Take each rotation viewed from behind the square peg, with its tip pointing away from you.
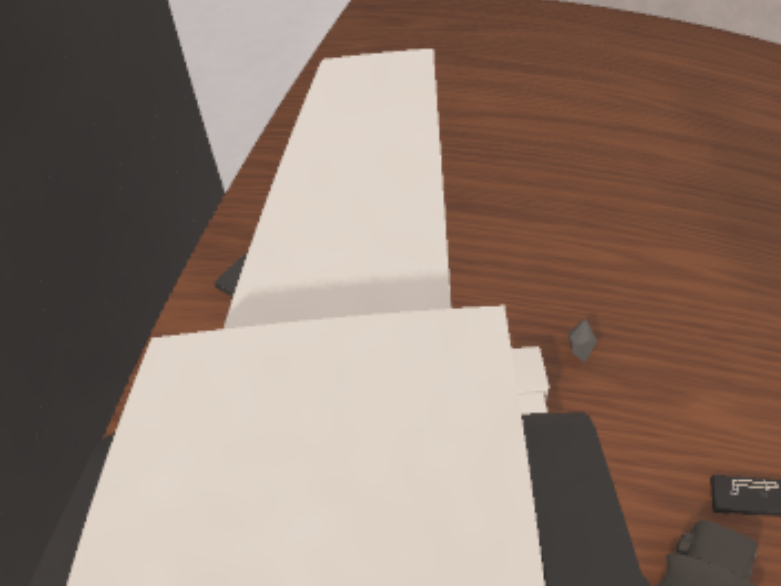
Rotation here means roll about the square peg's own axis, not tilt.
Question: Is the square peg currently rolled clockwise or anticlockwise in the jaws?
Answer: anticlockwise
